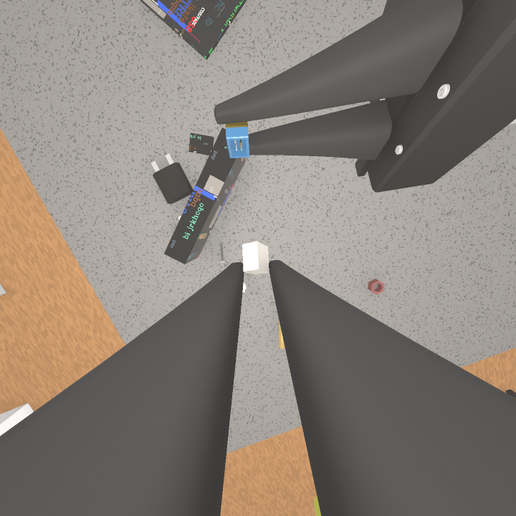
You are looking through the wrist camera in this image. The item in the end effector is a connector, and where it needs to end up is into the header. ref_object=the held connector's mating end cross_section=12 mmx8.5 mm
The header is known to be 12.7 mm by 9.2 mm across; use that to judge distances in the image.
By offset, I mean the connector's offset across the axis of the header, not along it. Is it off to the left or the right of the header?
right
